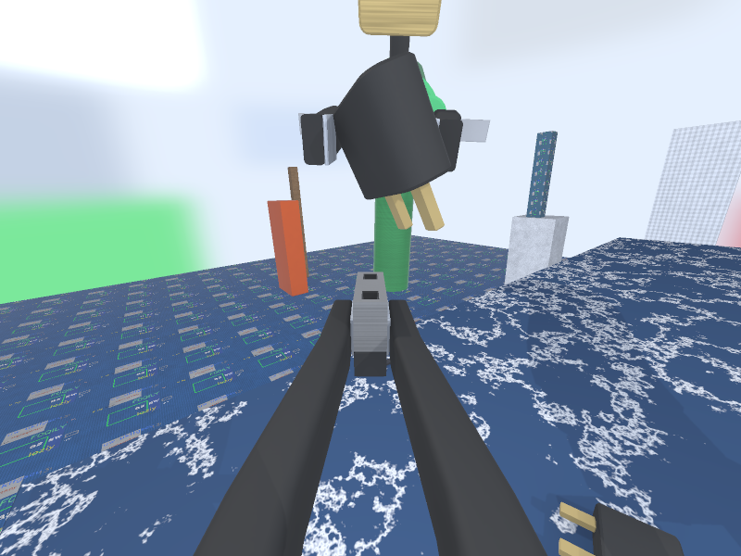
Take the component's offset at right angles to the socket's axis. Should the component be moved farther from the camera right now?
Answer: No
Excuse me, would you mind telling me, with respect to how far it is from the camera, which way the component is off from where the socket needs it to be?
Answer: Too far from the camera
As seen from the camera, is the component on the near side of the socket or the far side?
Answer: far
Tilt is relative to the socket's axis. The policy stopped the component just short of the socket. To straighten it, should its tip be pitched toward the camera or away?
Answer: Its tip should be pitched toward the camera.
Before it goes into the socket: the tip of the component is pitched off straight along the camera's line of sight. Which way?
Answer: Away from the lens
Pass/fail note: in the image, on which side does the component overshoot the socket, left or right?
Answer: Right
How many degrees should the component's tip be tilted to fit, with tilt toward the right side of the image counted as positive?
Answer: -24°
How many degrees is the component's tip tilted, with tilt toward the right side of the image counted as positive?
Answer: 24°
